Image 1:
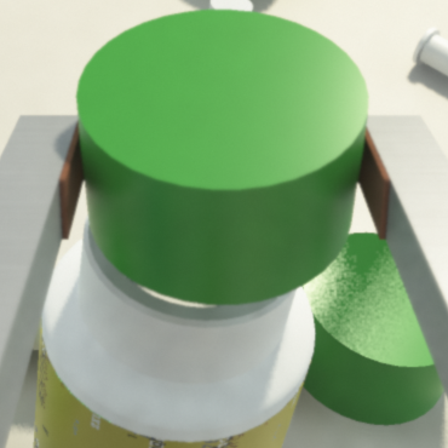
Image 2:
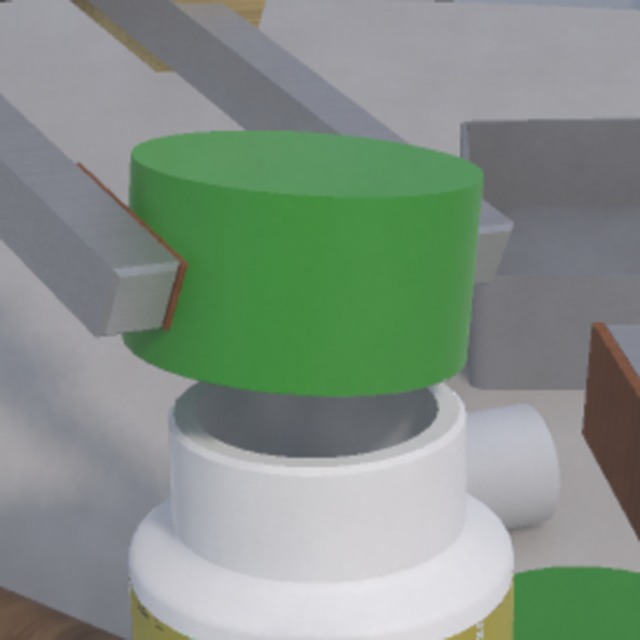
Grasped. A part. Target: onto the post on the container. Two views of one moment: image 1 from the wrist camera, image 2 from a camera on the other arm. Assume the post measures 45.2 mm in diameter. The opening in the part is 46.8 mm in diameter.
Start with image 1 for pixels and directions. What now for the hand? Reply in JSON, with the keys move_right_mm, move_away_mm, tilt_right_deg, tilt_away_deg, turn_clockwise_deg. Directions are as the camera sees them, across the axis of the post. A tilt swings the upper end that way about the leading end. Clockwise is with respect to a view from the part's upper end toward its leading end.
{"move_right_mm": -3.4, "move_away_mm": 0.5, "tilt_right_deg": 8, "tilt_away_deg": 2, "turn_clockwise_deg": 0}
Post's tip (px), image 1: (195, 235)
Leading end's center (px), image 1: (219, 202)
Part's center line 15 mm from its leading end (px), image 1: (220, 144)
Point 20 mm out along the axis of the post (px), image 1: (209, 161)
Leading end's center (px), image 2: (292, 346)
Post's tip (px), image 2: (315, 407)
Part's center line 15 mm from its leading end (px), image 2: (299, 248)
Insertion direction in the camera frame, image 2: [0.06, 0.94, 0.35]
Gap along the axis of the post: 10.7 mm
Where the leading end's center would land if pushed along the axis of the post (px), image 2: (294, 411)
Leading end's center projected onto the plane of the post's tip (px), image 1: (211, 240)
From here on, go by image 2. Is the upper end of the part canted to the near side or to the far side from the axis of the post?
Far side
